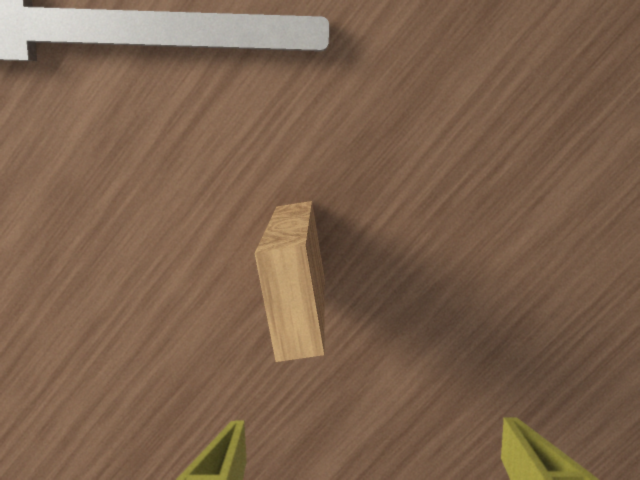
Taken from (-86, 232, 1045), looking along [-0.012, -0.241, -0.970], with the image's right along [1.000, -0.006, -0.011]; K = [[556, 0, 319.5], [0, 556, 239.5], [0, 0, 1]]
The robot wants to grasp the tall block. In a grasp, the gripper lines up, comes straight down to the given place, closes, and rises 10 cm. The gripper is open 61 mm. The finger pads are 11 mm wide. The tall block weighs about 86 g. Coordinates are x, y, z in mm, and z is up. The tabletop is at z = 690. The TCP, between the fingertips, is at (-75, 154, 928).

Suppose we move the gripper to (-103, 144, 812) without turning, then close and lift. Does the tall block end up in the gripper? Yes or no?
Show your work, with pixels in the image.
Open fingertips: (219, 306) and (356, 304)
Their height above the table: 122 mm
Way in: clear.
Between the pads: nothing. They close 8 mm short of it.
Answer: No
